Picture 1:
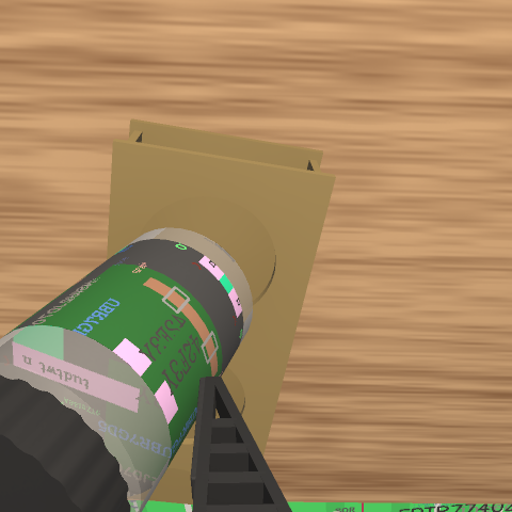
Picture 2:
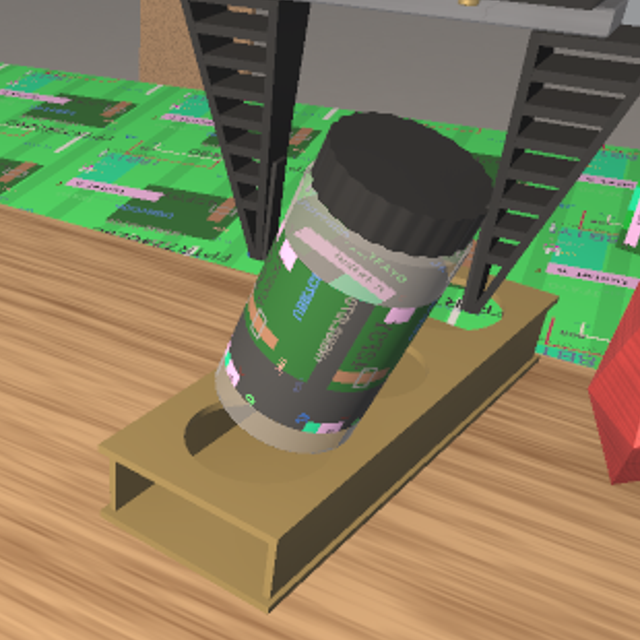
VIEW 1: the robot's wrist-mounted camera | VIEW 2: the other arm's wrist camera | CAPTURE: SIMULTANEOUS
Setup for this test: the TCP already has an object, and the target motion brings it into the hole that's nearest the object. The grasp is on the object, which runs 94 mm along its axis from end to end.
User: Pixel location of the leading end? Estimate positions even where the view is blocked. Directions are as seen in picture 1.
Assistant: (185,294)

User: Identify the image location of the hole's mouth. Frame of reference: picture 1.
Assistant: (205,262)

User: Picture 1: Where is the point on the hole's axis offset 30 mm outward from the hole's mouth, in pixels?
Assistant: (200,305)

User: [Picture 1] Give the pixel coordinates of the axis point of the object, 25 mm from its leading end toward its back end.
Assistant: (152,330)

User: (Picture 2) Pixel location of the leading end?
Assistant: (284,400)

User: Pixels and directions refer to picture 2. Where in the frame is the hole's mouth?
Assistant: (258,438)

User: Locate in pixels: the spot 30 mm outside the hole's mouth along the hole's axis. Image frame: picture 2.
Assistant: (265,365)

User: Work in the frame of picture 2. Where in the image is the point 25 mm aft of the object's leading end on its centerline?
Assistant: (312,348)

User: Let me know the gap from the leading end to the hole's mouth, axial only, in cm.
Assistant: 1.60

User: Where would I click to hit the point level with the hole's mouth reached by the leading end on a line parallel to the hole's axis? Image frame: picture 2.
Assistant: (279,438)

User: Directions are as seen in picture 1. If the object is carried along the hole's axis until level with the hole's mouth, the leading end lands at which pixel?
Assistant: (189,272)

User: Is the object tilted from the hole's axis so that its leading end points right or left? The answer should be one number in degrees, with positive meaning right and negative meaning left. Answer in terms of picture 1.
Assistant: +19

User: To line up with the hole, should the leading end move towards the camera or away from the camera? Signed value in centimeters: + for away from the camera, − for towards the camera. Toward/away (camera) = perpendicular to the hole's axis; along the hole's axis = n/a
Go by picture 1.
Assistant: -0.51

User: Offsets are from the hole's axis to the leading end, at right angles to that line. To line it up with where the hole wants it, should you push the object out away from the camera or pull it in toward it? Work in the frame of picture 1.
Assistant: Pull in

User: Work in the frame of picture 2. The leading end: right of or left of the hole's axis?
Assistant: Right

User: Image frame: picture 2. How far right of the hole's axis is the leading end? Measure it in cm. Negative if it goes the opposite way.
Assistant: +0.75

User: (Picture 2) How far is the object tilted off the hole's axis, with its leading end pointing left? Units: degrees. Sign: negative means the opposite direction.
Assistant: +16

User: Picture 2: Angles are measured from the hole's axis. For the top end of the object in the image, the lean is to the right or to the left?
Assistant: right
